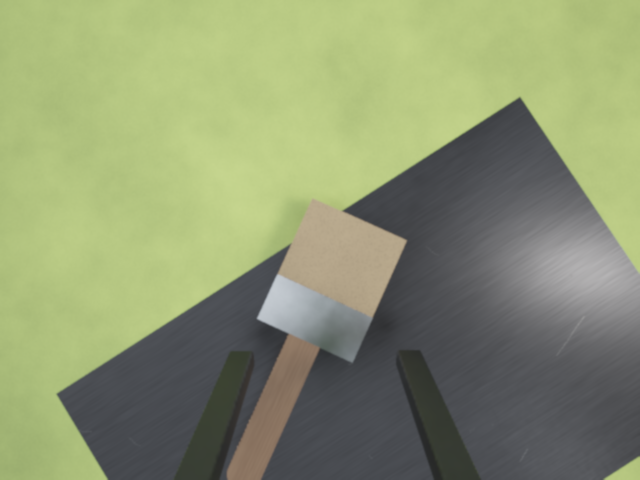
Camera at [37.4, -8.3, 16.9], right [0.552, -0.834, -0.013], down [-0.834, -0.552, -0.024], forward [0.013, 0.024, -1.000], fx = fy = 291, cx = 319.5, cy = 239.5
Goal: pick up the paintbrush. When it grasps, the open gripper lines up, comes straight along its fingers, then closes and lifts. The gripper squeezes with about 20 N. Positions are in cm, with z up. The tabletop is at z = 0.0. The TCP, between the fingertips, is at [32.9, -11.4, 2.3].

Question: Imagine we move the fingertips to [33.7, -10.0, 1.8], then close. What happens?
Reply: The fingers miss it, and close on air.
